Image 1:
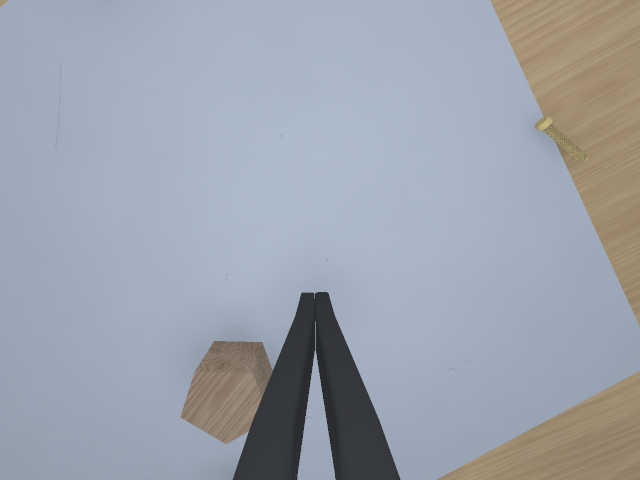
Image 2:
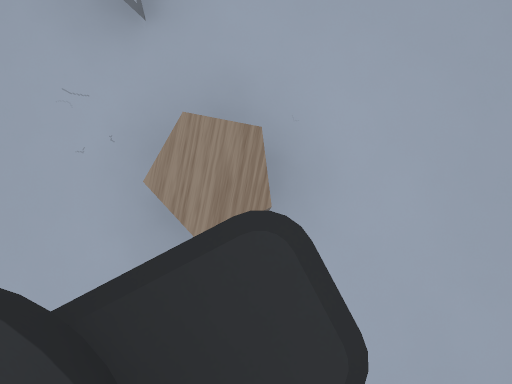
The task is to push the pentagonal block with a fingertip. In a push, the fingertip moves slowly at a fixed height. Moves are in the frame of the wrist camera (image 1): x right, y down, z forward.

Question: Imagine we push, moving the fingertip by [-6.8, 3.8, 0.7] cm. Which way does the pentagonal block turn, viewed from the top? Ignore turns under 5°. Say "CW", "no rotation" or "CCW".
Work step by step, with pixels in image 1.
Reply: The push goes from [314, 309] to [210, 366].
In image 1, it goes mostly left.
The center of mass is at [232, 386].
The push's line passes above the center of mass.
Pushing left, above the center of mass, turns it counterclockwise.
Answer: CCW
